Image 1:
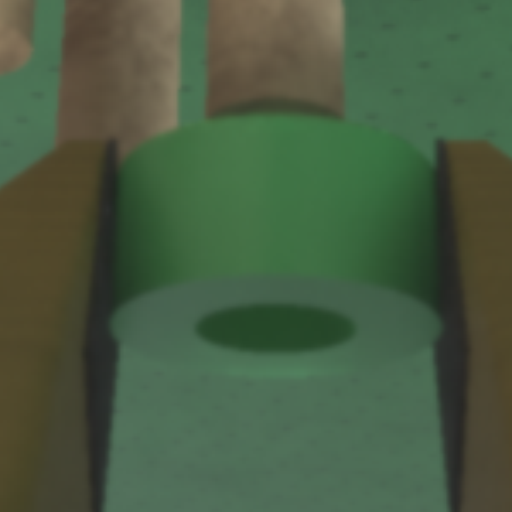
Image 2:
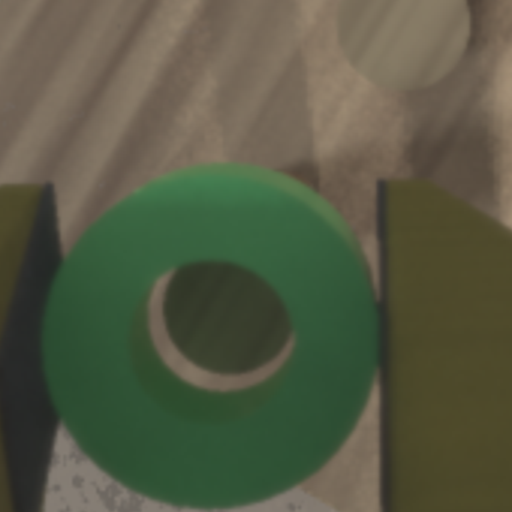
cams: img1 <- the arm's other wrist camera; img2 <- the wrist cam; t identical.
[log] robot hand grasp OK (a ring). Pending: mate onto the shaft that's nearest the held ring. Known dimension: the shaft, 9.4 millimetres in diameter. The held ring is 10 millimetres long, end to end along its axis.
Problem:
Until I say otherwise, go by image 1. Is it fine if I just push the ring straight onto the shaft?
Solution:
Yes. It's lined up and straight, so slide it straight on.
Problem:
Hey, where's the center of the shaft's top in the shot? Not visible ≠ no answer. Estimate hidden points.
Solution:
[274, 126]
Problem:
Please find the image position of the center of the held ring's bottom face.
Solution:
[276, 175]
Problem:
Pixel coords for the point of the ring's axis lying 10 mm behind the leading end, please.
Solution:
[275, 327]
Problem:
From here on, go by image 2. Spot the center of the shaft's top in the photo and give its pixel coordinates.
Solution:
[230, 308]
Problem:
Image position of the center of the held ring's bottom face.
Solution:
[224, 315]
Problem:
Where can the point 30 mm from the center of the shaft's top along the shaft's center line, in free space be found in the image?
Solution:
[183, 401]
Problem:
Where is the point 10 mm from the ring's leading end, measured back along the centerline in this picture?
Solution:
[211, 341]
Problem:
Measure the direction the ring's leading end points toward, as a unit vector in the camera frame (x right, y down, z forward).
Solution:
[-0.03, -0.01, 1.00]
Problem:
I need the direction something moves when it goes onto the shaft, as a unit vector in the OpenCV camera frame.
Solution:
[-0.03, -0.02, 1.00]
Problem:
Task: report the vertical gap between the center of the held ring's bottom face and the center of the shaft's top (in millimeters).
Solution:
3.4 mm
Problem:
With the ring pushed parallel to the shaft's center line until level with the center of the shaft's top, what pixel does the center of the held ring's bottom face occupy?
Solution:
[228, 307]
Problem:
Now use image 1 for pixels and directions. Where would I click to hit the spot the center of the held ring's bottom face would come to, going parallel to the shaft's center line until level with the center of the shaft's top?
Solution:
[276, 126]
